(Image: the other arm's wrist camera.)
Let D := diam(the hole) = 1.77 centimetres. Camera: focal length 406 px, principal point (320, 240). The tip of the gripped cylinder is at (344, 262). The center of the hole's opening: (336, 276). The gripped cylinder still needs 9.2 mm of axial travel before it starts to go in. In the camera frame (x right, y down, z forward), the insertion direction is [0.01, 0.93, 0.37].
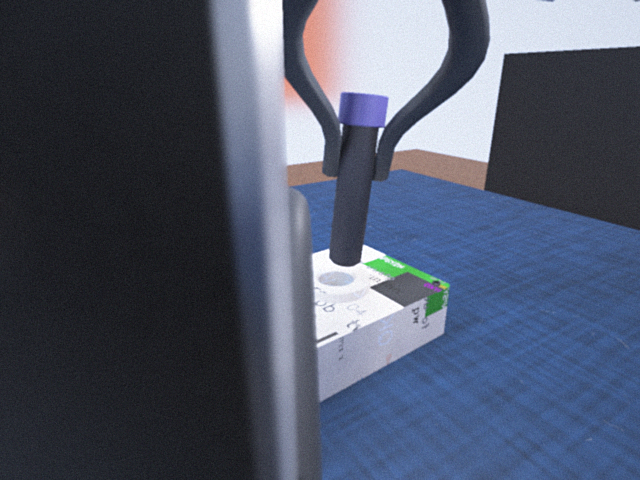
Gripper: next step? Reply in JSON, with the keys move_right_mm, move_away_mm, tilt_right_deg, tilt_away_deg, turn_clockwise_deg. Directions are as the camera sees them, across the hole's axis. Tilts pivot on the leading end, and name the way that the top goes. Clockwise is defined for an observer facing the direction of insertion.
{"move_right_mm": -4.0, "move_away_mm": 2.8, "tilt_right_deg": -6, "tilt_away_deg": -4, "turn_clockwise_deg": 0}
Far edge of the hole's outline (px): (336, 269)
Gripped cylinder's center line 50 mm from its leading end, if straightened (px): (346, 157)
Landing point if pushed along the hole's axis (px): (344, 279)
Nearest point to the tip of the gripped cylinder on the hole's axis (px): (336, 260)
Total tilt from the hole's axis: 6.9 deg
